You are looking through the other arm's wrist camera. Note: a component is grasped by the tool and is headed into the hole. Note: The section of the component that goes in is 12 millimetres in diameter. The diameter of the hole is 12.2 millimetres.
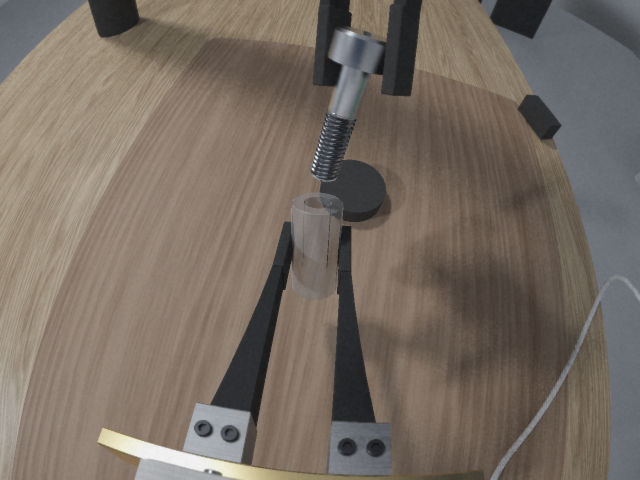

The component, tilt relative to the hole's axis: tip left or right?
left
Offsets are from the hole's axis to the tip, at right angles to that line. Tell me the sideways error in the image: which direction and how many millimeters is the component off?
Right, 1.8 mm
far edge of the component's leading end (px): (324, 168)
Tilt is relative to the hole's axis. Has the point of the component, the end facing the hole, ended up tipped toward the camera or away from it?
Away from it
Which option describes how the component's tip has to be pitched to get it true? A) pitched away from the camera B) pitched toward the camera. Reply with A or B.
B
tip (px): (323, 174)
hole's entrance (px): (317, 202)
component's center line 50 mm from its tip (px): (358, 61)
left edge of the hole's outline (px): (304, 201)
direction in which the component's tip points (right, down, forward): [-0.25, 0.72, 0.65]
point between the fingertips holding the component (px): (361, 89)
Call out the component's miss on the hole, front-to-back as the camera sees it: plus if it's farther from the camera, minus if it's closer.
-1.9 mm
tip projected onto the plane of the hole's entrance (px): (321, 204)
